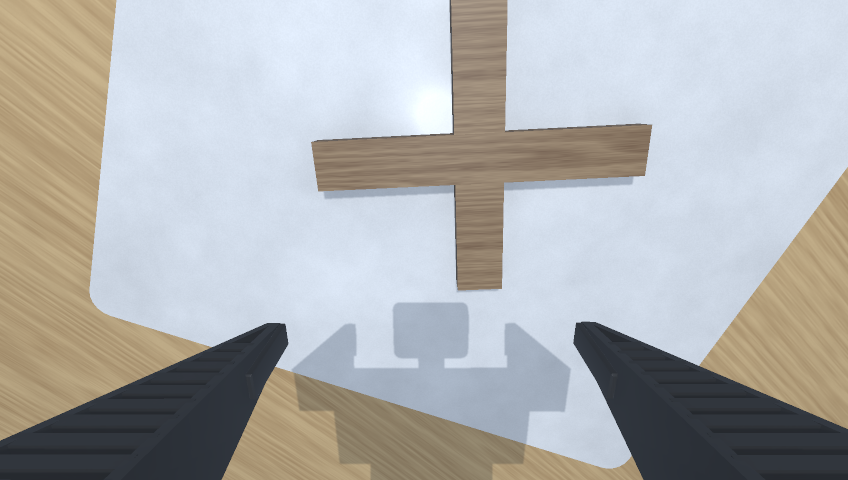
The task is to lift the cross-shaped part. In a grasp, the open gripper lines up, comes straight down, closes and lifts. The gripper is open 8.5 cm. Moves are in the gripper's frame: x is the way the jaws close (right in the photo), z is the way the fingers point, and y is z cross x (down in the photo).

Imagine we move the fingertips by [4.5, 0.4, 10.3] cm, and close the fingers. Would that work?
Yes

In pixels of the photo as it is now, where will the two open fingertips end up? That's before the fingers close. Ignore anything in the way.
[434, 235] and [587, 234]

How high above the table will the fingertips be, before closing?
0.7 cm
